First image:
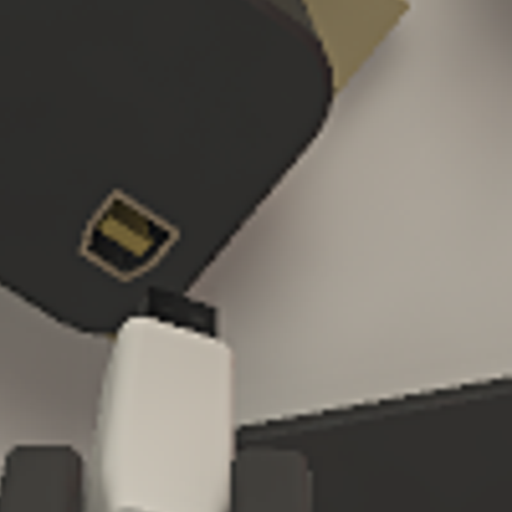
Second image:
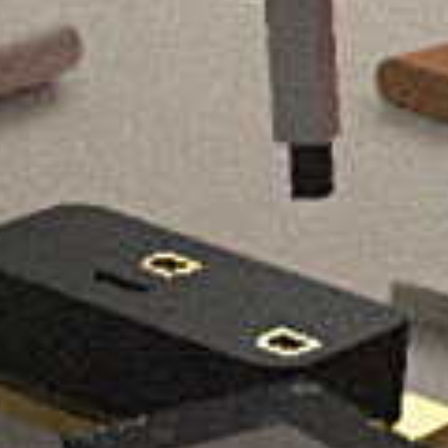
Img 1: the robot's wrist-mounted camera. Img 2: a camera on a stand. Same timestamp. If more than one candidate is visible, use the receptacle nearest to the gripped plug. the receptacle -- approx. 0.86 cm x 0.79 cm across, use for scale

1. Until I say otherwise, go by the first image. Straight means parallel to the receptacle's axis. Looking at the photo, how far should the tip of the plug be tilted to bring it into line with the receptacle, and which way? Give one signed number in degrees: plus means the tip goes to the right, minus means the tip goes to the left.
-6°

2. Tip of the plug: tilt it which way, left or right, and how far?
6° to the left

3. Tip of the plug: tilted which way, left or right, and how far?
6° to the right

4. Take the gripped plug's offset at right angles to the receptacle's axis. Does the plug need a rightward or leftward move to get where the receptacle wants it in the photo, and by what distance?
Leftward, 3.7 mm

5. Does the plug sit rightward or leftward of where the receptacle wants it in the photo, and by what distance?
Rightward, 3.7 mm

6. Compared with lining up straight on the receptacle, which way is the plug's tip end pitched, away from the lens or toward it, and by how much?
Away from the lens, 6°

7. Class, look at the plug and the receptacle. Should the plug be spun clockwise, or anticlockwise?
clockwise

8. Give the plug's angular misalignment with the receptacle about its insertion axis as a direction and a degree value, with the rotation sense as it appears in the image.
anticlockwise 19 deg

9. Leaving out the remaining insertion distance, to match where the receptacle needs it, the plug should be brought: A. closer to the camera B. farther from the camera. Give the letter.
B

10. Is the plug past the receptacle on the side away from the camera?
No
